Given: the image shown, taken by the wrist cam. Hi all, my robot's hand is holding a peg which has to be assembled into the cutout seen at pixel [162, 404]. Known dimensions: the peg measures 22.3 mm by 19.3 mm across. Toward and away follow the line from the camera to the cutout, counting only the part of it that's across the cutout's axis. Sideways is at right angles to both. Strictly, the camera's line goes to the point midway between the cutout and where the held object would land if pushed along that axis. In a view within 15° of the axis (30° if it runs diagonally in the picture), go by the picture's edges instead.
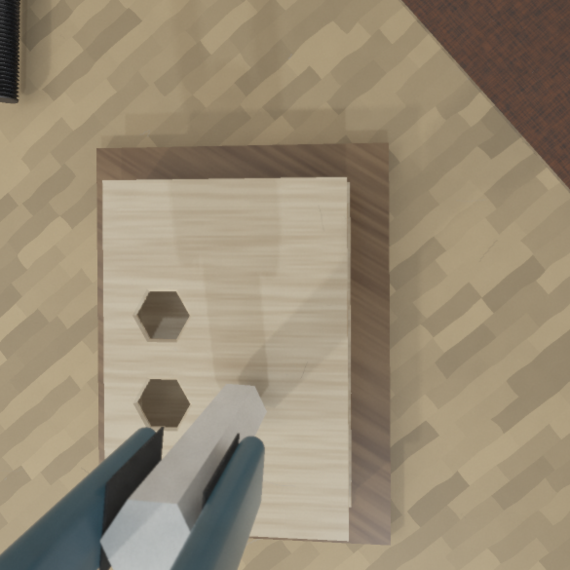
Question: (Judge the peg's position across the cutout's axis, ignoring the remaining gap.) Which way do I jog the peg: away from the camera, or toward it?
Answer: away

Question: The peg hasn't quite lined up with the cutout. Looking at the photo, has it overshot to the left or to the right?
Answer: It has overshot to the right.

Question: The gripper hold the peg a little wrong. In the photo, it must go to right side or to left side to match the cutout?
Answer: Left side

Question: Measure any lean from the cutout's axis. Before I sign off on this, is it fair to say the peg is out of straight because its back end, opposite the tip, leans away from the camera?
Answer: No

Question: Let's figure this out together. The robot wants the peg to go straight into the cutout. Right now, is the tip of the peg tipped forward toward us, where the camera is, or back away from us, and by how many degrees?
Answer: Back away from us, 2.5 degrees.

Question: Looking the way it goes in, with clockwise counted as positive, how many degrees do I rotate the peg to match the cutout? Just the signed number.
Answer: -4.2

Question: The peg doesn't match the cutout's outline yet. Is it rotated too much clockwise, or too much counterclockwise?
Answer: It's rotated too much clockwise.
